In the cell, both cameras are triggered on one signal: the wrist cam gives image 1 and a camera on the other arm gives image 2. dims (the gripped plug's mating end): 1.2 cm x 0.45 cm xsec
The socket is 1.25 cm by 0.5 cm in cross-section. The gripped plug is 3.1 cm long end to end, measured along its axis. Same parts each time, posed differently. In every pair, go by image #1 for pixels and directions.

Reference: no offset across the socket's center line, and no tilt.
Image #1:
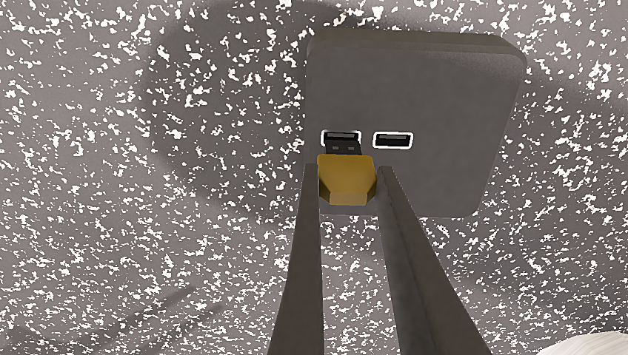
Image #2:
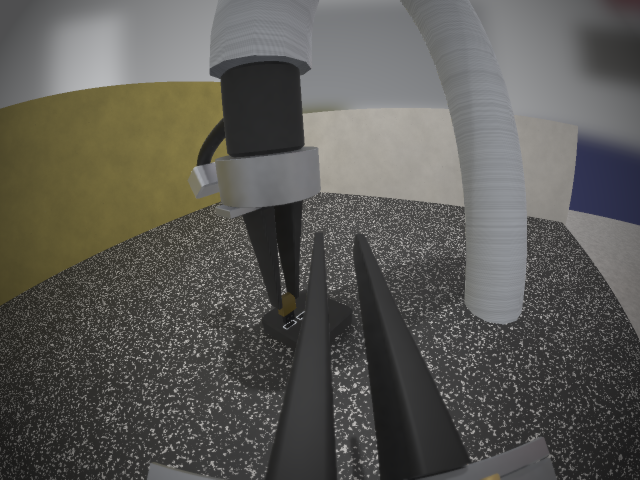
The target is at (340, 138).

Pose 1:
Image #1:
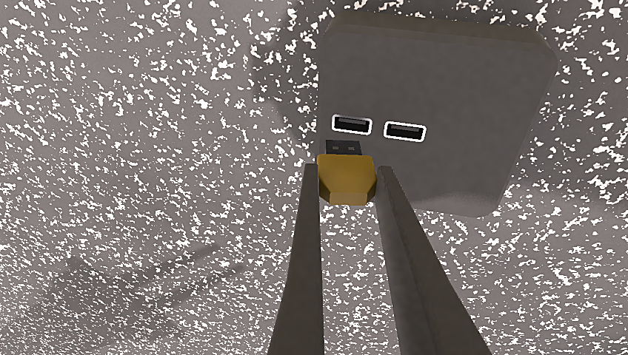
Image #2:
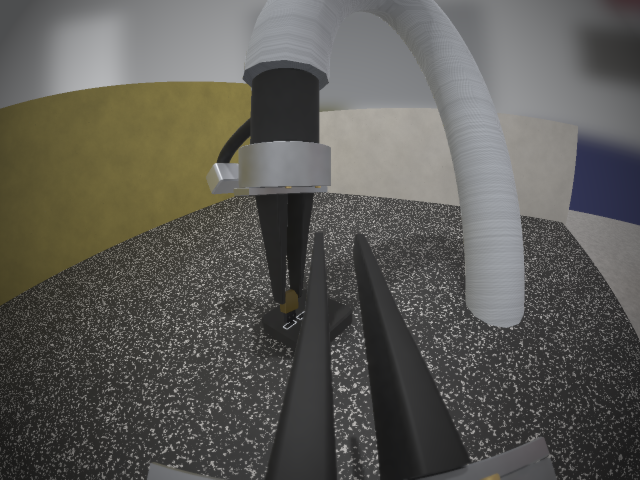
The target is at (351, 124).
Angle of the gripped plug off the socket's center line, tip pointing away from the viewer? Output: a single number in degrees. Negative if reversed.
6
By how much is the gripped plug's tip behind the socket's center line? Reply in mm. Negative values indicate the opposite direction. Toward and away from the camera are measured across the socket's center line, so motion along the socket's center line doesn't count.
4.1
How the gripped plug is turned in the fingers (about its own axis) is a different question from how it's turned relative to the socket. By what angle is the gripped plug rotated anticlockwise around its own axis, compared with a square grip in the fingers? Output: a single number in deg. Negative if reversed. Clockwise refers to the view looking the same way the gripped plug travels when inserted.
0
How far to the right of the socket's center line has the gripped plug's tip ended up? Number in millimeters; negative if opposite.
-1.6
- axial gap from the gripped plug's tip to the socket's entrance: 8.3 mm

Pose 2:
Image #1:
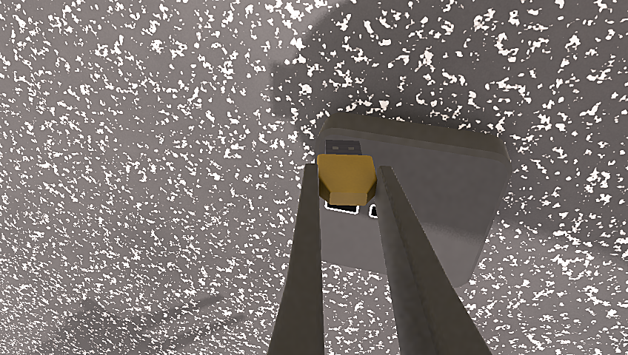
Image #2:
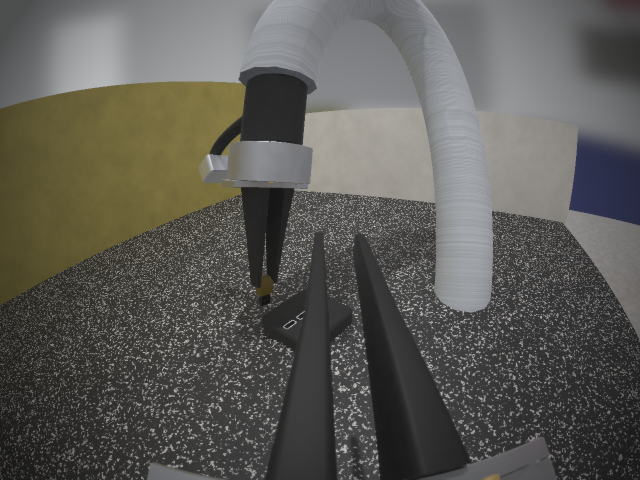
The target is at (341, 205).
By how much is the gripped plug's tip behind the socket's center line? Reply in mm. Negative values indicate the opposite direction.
-34.1
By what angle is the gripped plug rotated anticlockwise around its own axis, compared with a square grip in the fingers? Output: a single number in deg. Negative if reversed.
0
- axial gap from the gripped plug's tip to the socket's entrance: 10.7 mm
